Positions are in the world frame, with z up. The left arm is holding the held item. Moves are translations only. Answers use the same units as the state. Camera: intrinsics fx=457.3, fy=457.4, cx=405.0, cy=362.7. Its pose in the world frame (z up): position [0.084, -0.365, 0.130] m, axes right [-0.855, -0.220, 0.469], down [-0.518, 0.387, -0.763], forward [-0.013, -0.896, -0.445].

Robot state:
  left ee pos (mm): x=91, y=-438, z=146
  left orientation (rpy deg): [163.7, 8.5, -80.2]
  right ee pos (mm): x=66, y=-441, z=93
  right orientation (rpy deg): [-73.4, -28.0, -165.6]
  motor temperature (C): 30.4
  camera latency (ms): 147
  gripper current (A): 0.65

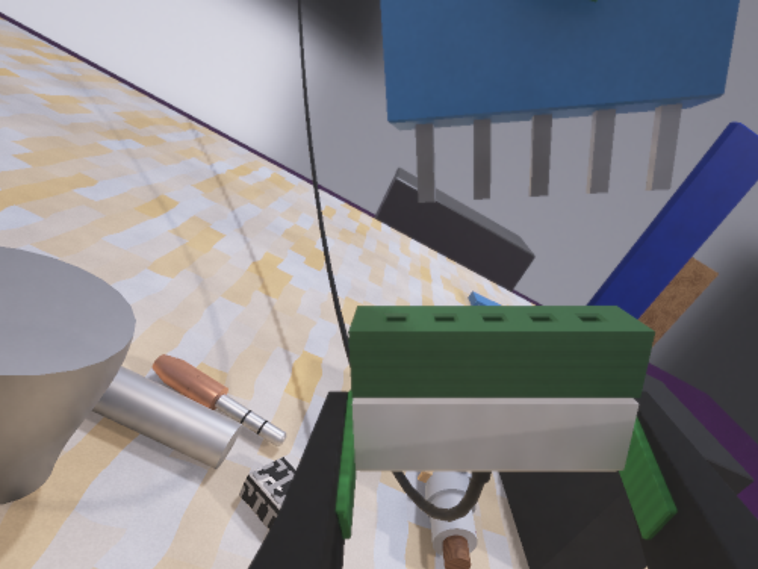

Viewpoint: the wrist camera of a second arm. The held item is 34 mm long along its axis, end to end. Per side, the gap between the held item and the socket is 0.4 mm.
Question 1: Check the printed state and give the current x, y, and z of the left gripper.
x=91, y=-438, z=146
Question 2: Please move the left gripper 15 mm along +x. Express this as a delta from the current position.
x=15, y=0, z=0
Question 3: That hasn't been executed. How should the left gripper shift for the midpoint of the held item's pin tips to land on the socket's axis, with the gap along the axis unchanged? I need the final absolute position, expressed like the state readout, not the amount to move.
x=95, y=-439, z=144
